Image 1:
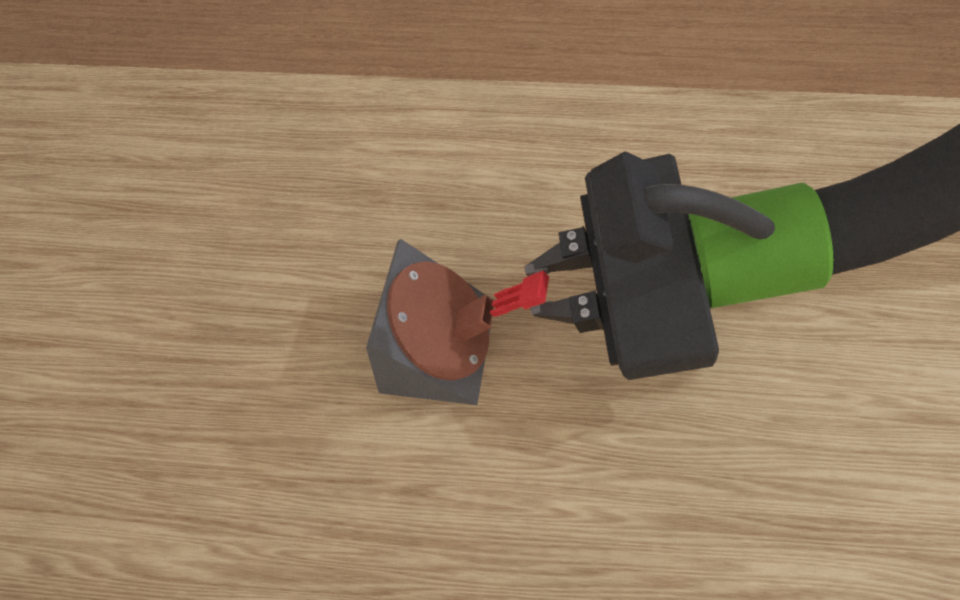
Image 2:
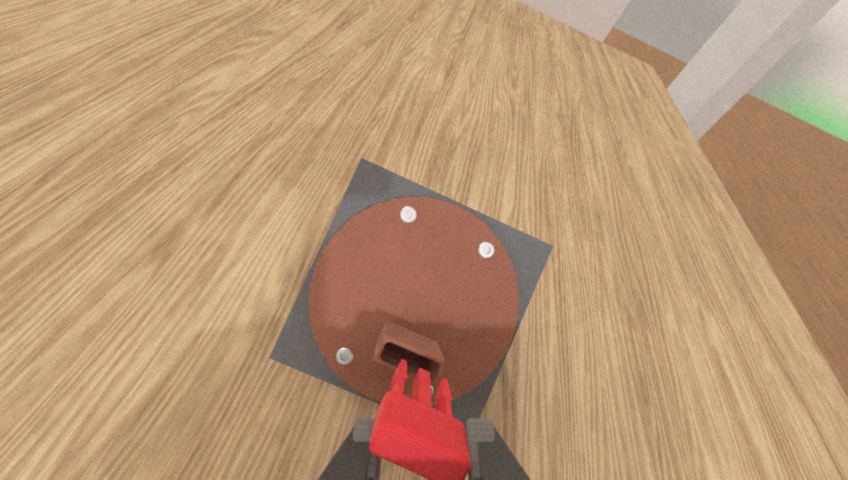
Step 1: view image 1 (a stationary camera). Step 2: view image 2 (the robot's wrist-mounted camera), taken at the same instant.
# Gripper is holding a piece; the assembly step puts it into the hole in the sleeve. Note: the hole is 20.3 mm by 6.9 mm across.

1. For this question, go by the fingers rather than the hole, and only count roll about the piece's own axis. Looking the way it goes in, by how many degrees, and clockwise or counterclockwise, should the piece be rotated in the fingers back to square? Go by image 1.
It should be rotated 25.6° counterclockwise back to square.
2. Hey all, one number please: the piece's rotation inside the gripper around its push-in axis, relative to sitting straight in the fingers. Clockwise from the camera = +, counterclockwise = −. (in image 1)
25.6°
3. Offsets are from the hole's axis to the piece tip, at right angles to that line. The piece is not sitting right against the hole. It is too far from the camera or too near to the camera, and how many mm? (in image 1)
Too far from the camera, by 5.5 mm.
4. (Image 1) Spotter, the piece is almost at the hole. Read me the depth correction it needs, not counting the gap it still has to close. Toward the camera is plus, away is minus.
+5.5 mm
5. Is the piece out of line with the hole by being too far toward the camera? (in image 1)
No
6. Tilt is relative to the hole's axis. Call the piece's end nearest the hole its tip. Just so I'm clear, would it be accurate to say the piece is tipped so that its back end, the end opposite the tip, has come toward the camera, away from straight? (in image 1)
No
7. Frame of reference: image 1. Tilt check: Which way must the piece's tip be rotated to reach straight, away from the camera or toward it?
The tip must be rotated 2.5° away from the camera.
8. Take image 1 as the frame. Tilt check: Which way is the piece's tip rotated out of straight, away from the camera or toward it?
The tip is rotated 2.5° toward the camera.
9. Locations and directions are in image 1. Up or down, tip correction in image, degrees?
Down 6.3°
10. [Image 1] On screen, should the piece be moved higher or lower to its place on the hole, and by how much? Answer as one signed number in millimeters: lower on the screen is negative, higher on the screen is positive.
-1.4 mm
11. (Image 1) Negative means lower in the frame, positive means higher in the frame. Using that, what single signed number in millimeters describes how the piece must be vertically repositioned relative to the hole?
-1.4 mm
